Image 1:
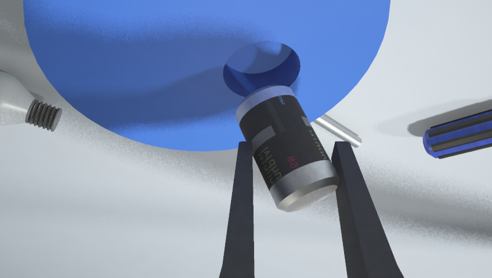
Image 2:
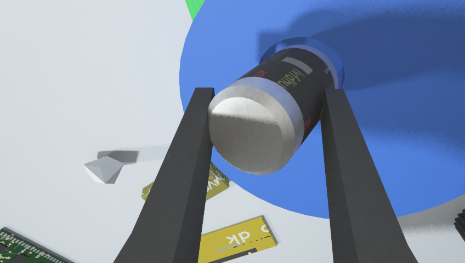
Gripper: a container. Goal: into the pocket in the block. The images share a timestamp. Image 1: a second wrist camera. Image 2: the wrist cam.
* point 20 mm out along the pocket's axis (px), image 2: x=295, y=112
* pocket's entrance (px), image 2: x=299, y=76
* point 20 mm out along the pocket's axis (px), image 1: x=270, y=112
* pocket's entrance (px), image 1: x=261, y=71
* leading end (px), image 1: x=261, y=101

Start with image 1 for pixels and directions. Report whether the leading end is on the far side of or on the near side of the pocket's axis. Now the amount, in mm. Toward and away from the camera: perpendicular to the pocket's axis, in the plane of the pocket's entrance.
5 mm to the far side
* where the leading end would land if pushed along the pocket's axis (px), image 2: x=304, y=63
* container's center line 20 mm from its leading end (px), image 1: x=285, y=147
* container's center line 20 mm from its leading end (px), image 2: x=278, y=103
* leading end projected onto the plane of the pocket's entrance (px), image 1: x=258, y=81

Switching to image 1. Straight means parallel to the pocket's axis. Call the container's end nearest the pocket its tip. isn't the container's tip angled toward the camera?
yes

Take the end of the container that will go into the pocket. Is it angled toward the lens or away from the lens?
Toward the lens

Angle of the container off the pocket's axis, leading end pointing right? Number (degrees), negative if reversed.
-14

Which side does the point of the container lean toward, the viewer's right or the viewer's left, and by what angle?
The viewer's left, 14°
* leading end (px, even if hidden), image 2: x=302, y=79

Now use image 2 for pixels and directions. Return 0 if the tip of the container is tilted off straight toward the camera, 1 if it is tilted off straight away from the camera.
1

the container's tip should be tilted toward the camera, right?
yes
